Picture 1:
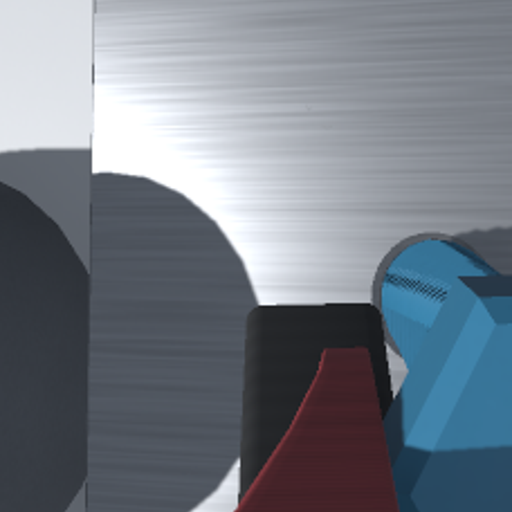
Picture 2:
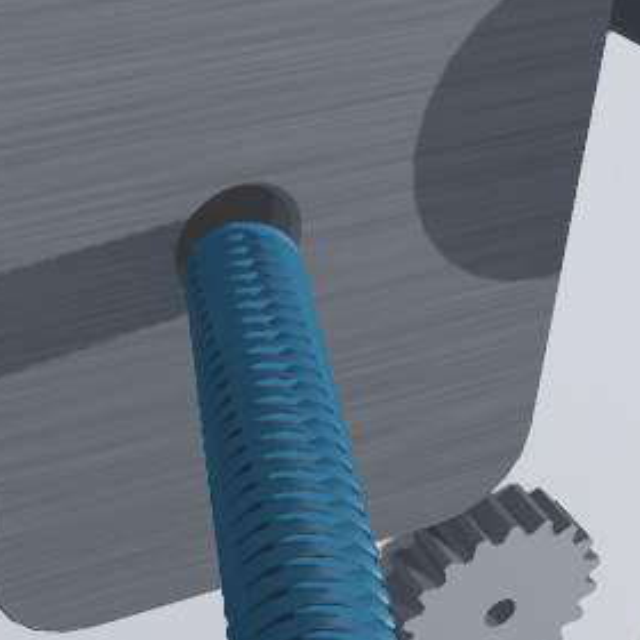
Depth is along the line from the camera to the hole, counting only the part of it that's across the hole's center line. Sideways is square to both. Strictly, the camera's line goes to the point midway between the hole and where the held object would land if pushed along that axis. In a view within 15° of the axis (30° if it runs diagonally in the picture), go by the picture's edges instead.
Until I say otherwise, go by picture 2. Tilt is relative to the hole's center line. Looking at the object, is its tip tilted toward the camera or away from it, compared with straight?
away

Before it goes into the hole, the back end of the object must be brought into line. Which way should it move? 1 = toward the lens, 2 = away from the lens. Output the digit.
2

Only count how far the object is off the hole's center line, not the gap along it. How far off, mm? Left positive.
1.3 mm

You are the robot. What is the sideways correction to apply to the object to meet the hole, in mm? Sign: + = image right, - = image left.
+1.3 mm

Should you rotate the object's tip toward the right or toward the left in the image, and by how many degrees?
Toward the left, 15°

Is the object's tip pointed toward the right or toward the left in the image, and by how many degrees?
Toward the right, 15°
